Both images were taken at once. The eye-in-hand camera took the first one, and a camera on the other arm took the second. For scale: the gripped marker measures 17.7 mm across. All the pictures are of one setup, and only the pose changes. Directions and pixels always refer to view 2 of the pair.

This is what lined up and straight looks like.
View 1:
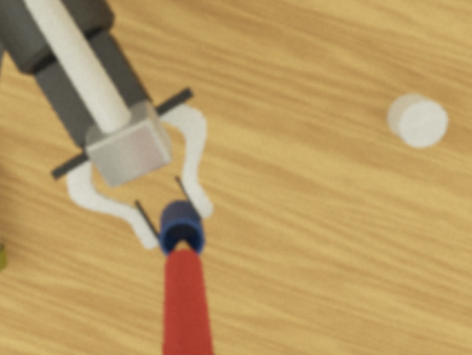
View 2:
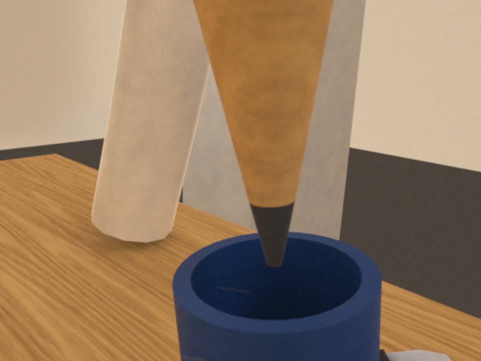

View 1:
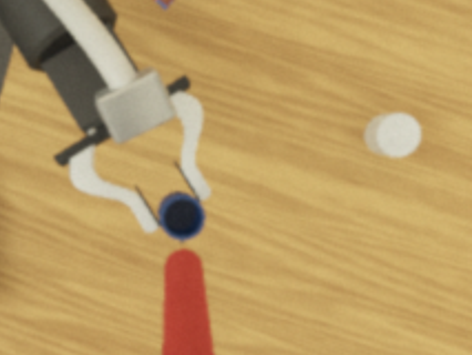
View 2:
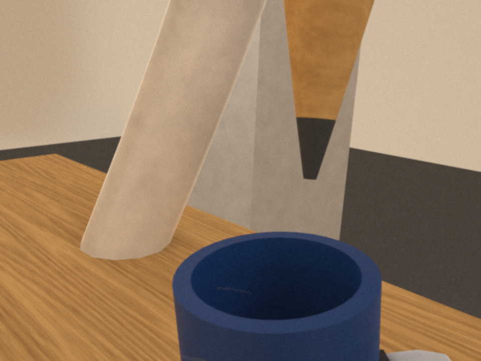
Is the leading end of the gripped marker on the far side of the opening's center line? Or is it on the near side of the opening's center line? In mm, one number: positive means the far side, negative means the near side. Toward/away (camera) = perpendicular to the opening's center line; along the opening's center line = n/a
+11
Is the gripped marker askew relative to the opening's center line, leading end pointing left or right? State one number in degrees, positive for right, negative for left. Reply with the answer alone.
-7
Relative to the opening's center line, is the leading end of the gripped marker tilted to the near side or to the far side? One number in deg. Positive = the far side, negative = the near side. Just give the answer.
-11
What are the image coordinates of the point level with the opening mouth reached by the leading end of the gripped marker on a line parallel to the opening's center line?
(310, 235)
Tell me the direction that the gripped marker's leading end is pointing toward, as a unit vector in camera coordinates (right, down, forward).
[-0.08, 0.99, 0.11]

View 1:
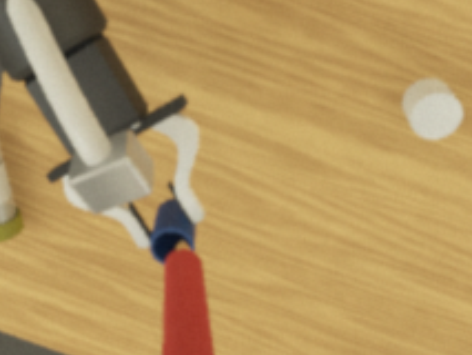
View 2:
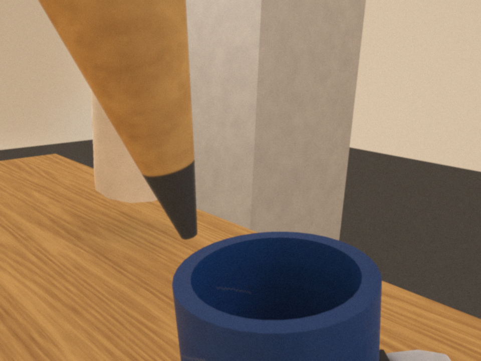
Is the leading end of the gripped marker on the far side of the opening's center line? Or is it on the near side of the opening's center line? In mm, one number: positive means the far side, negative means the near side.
-5
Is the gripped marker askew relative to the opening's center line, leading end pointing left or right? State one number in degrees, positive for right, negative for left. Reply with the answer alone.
+9
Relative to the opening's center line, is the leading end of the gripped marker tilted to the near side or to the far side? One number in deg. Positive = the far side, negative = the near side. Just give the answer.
+7
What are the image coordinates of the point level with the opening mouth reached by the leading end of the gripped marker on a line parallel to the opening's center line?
(195, 297)
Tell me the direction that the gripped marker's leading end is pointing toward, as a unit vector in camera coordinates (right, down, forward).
[0.21, 0.89, 0.40]

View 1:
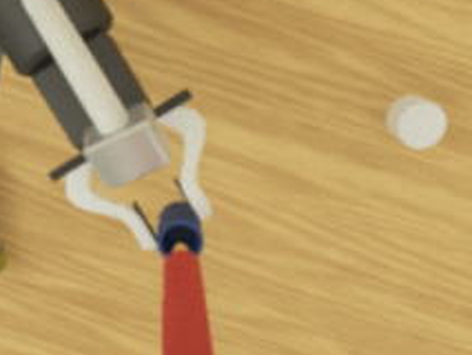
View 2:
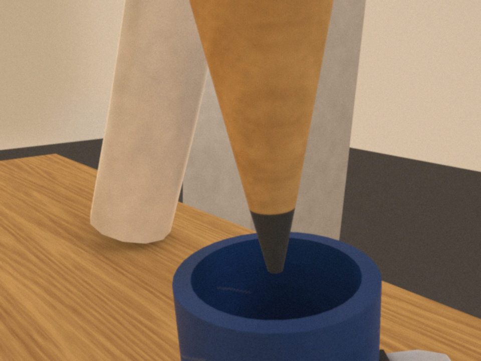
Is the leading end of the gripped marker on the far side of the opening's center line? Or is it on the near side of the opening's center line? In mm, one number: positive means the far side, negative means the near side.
0
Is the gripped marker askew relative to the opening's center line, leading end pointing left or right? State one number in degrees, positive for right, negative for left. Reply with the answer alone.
0
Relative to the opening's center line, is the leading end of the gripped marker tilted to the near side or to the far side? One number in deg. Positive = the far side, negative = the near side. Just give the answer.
0
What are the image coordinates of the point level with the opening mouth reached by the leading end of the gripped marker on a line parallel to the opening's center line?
(275, 271)
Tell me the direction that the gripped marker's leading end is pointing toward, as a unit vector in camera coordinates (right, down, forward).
[0.07, 0.96, 0.29]

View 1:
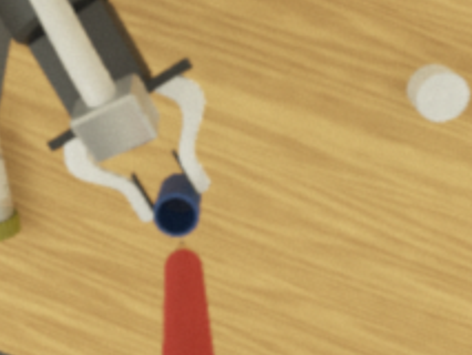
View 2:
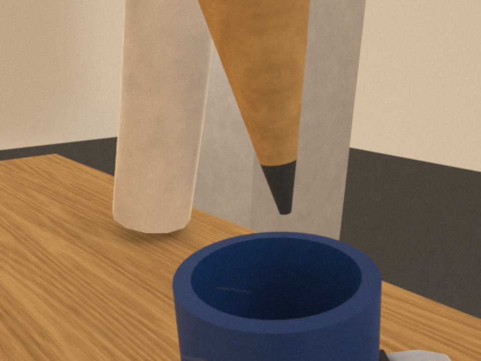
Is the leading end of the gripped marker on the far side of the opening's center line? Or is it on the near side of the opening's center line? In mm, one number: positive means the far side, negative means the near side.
+14
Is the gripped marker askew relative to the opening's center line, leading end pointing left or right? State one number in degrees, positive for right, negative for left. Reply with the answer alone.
+6
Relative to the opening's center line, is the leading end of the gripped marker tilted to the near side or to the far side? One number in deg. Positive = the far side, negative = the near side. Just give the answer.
+2
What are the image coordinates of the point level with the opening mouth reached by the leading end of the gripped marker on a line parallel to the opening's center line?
(285, 227)
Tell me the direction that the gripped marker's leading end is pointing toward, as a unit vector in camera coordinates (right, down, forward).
[0.16, 0.94, 0.31]
